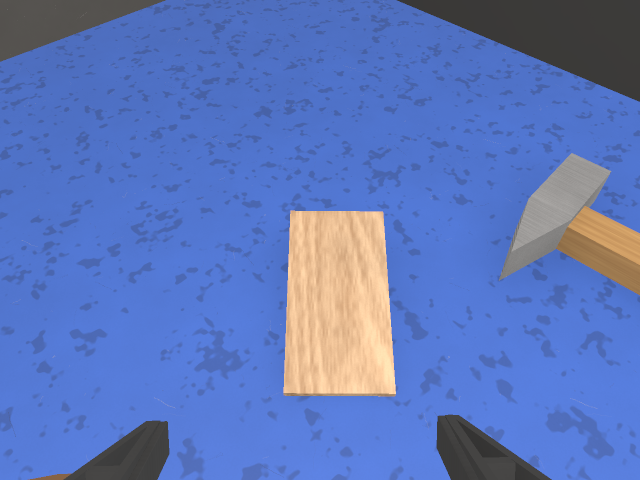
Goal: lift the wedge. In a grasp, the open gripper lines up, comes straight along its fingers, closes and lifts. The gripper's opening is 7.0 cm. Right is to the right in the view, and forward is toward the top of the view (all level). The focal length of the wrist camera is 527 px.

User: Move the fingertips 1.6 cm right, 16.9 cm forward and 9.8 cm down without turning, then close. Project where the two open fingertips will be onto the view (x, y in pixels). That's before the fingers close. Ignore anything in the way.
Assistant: (280, 222) and (393, 221)

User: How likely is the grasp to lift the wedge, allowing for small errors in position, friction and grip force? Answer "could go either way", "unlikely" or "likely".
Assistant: could go either way

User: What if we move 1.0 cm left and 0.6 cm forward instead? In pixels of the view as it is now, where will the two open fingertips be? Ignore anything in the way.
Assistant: (134, 413) and (394, 408)
